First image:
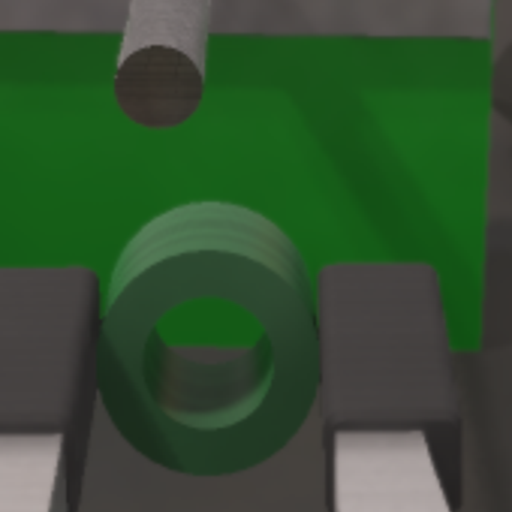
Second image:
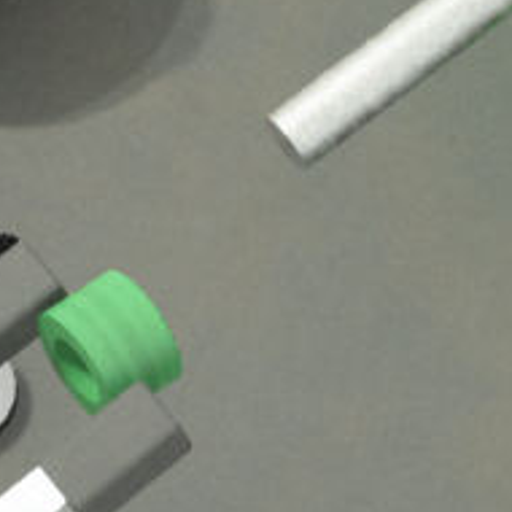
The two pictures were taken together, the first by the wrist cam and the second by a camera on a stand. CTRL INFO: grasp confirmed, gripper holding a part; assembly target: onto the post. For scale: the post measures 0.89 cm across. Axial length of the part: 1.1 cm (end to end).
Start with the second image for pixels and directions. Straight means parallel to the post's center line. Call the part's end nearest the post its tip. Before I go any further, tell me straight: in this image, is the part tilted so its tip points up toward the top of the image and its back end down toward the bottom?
No
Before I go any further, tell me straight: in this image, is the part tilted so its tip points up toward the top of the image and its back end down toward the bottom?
No
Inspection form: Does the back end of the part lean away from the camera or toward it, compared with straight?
The back end leans 10° toward the camera.
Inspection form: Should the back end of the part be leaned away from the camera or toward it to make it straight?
The back end should be leaned 10° away from the camera.
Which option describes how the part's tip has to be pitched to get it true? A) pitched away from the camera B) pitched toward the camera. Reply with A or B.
B
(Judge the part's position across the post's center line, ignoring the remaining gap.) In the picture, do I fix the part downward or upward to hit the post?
Fix it upward in the picture.
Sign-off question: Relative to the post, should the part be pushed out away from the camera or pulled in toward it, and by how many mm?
In toward the camera, 2.2 mm
